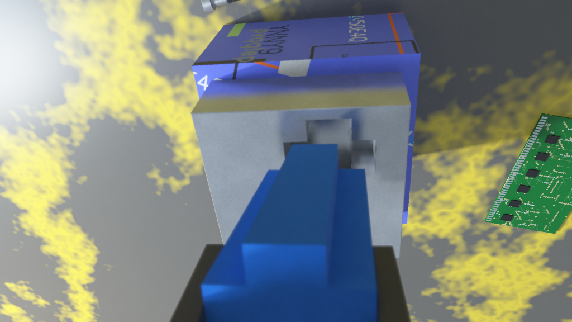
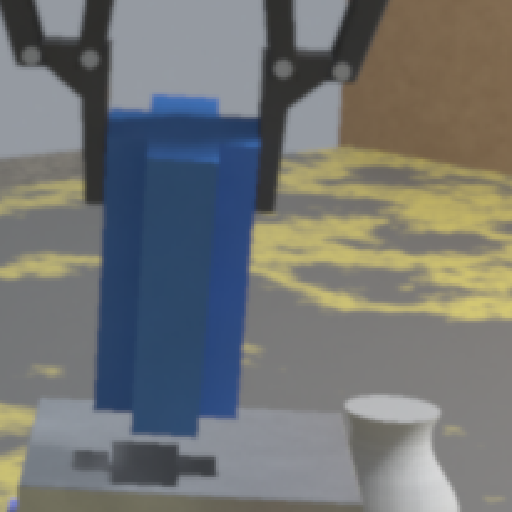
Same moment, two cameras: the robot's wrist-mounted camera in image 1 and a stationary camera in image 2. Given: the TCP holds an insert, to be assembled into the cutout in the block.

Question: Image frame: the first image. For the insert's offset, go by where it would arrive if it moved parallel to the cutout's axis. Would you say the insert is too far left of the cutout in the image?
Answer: Yes
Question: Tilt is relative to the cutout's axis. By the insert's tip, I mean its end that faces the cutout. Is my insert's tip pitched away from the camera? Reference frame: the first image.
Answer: Yes.
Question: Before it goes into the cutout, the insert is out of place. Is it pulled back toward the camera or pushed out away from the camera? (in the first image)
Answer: Pushed out
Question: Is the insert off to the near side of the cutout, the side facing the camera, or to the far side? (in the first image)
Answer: far
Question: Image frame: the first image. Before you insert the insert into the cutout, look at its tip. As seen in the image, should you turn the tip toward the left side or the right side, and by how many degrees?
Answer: The left side, 2 degrees
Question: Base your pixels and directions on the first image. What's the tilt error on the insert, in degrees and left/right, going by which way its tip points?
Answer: 2° right
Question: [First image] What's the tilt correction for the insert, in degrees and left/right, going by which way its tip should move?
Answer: 2° left
